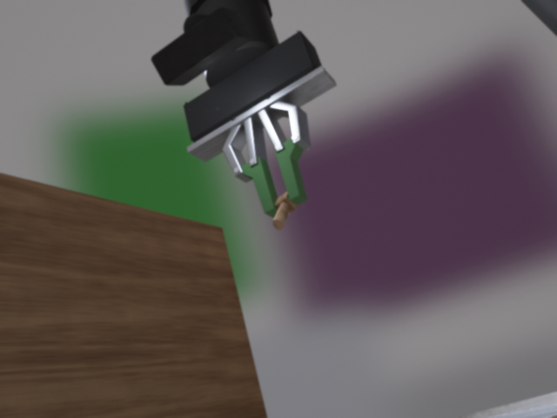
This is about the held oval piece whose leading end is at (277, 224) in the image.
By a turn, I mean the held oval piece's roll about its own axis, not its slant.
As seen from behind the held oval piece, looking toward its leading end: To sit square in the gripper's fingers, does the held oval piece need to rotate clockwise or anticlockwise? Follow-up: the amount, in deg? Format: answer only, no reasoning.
Anticlockwise, 9°

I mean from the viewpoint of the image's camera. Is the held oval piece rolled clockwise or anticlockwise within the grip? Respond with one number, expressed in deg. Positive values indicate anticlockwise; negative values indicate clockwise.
9
